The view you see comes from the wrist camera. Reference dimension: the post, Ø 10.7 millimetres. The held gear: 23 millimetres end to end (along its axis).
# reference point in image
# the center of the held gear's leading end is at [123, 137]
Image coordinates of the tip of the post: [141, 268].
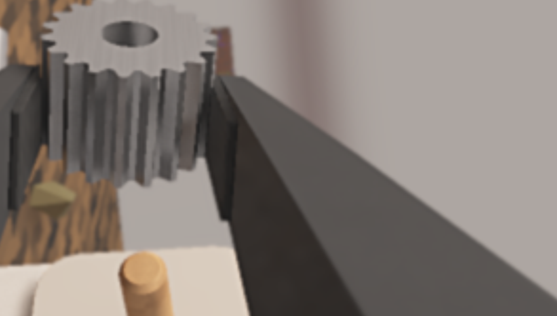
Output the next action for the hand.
Tilt the held gear's rear end 11° to the left and 13° nearer to the camera, pivoting on its leading end. Shift the held gear 1.1 mm to the left and 5.4 mm nearer to the camera. Then guide it straight on.
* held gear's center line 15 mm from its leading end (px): [127, 71]
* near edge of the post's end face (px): [144, 283]
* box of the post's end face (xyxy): [124, 253, 159, 284]
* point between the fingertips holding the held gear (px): [124, 109]
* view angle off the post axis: 35°
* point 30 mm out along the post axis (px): [125, 177]
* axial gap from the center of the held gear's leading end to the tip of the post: 35.2 mm
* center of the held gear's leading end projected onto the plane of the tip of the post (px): [143, 247]
